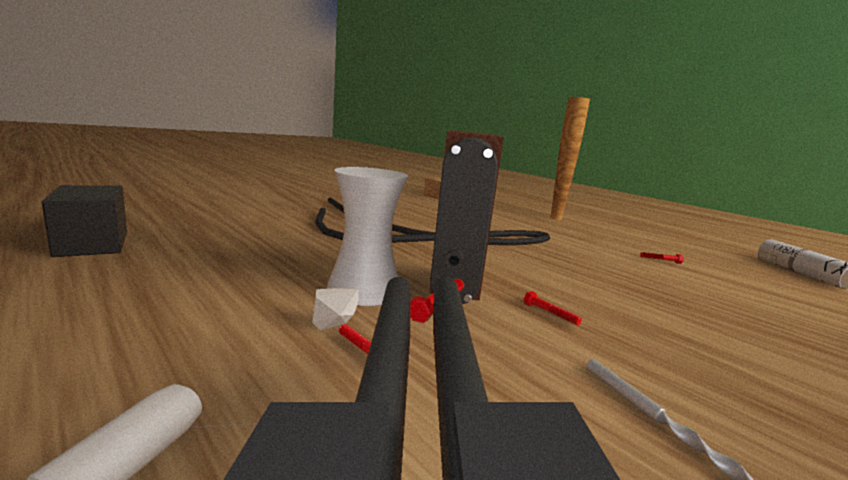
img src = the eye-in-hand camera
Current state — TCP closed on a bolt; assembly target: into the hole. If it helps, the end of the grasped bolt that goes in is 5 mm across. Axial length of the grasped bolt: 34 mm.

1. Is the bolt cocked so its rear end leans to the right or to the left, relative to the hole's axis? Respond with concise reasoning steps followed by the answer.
Tip at (458, 284)
30 mm back along its center line: (423, 307)
If it were straight, that would be at (452, 317)
The difference has a component of 31.1 px to the left
At about 2.99 px/mm, that's 31.1 / 2.99 = 10.4 mm
Its rear end leans asin(10.4 / 30) = 20° that way, so its tip points to the right
So: Left

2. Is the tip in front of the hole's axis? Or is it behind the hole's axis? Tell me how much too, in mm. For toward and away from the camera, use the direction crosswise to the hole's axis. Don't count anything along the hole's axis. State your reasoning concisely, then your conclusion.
Tip at (458, 284), hole at (454, 260)
Gap along the axis ≈ 39.4 mm
Pushed straight in, it lands at (463, 255)
Its miss has a component of 7.1 px toward the viewer
Scale that way ≈ 1.93 px/mm
Offset = 7.1 / 1.93 = 3.7 mm
So: In front, 3.7 mm

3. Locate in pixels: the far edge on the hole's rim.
(453, 265)

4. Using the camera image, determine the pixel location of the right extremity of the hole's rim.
(459, 261)

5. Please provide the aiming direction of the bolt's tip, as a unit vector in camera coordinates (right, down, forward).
[0.47, -0.17, 0.86]

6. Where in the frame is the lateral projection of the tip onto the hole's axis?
(447, 290)
